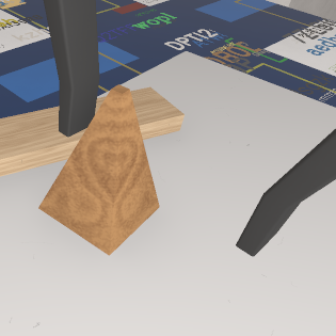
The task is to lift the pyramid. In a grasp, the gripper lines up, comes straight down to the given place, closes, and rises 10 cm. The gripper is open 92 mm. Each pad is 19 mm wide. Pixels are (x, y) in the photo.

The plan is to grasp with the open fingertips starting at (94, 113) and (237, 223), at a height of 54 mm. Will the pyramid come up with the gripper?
Yes.
